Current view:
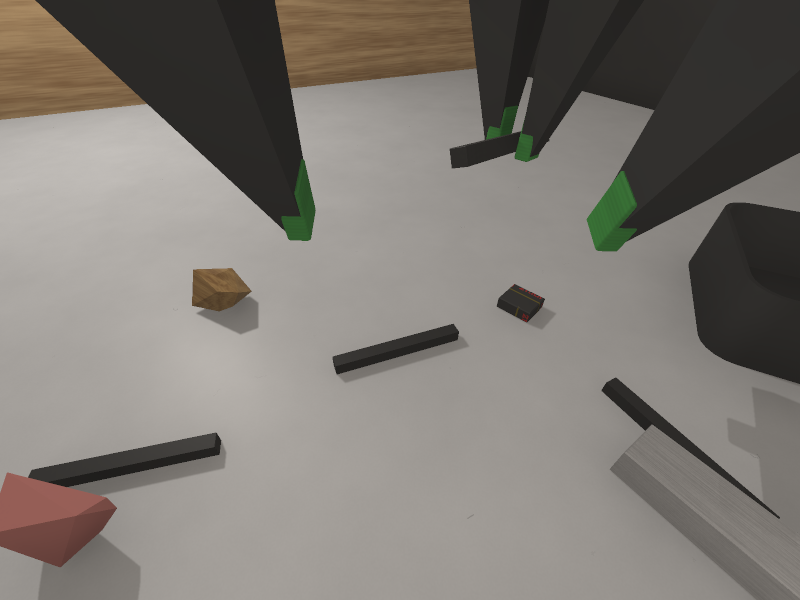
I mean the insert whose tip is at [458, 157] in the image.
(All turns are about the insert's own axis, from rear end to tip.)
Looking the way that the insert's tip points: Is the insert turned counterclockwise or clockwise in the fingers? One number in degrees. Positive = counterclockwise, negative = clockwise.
-20
